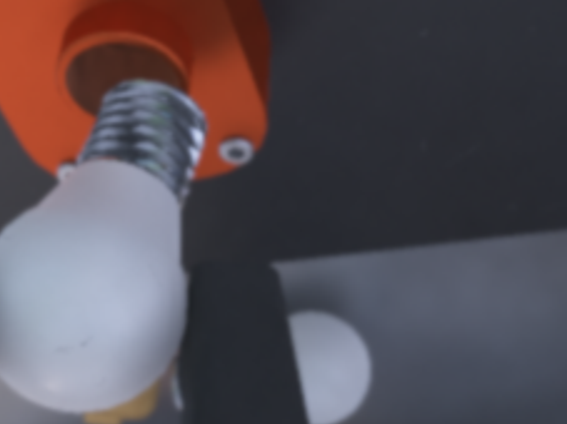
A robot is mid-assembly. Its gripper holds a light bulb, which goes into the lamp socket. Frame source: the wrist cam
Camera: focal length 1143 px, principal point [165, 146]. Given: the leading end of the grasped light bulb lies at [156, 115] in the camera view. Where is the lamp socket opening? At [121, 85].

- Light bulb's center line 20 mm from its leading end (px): [107, 239]
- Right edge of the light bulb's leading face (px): [207, 131]
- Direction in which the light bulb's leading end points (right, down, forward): [0.28, -0.73, 0.62]
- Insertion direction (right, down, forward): [0.10, -0.73, 0.67]
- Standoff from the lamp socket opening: 2.6 mm
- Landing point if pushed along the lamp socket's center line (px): [158, 101]
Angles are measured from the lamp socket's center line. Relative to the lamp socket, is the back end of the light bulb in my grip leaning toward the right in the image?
No
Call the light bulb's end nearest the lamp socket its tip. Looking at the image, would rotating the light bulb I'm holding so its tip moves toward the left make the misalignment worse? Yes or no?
No
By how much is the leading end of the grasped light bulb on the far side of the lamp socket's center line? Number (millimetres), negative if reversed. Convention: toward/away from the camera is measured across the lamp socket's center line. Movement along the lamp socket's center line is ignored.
1.8
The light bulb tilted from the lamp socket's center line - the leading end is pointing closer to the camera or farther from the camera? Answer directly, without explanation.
Closer
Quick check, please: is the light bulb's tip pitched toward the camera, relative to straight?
Yes
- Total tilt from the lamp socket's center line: 11 degrees
